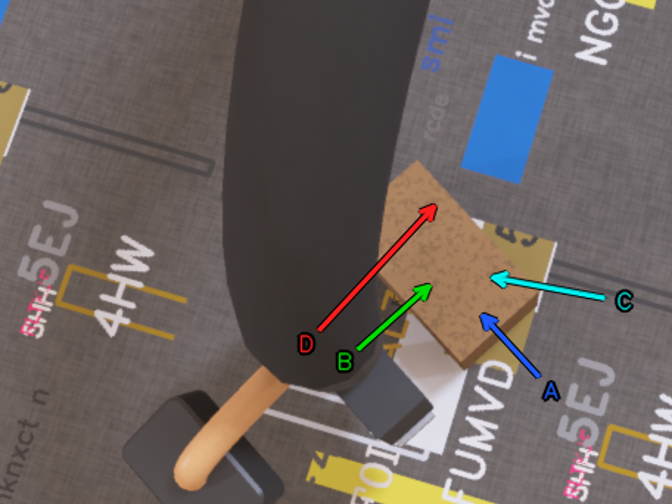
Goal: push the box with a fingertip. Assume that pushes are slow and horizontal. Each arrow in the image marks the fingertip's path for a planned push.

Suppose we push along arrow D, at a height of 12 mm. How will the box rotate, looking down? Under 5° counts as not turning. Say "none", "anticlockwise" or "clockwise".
clockwise
